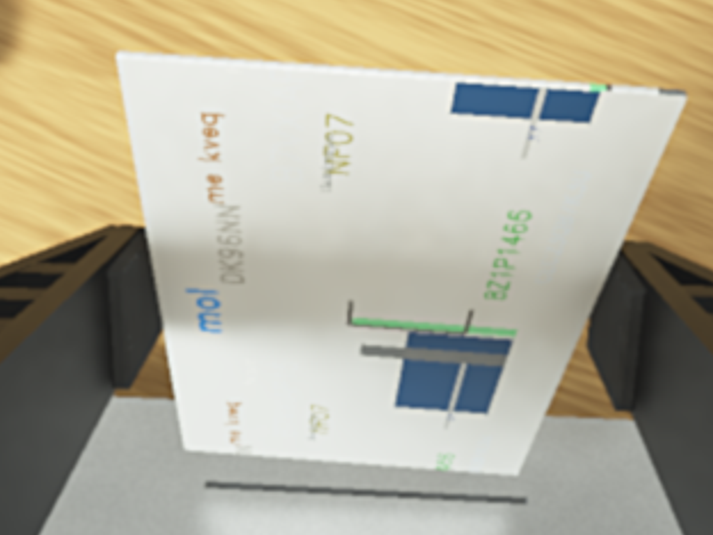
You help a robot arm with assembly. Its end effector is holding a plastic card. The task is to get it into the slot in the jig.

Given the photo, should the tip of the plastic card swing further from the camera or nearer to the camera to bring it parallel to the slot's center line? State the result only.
nearer

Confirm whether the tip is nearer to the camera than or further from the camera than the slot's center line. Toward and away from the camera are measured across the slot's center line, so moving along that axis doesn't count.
further

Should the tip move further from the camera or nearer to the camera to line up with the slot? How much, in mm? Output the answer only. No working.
1 mm nearer

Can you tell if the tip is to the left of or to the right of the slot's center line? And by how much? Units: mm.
2 mm left

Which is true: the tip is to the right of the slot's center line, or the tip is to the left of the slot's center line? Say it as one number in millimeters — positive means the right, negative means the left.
-2

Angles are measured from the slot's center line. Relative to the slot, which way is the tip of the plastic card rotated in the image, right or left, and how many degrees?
Left, 4 degrees

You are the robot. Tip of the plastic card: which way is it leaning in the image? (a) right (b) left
b

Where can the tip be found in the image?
[350, 460]

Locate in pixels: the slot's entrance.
[364, 492]

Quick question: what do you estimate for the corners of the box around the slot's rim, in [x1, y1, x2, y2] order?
[210, 481, 521, 504]

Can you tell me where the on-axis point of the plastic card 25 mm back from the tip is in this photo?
[360, 385]

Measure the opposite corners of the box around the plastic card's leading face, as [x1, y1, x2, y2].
[193, 445, 508, 475]

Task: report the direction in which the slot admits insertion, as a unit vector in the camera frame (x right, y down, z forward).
[0.03, 0.67, 0.74]

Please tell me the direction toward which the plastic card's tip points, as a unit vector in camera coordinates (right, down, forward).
[-0.03, 0.64, 0.77]

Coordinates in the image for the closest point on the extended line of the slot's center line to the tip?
[364, 468]

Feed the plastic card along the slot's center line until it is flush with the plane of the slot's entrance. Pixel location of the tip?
[350, 484]

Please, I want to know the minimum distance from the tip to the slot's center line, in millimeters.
3
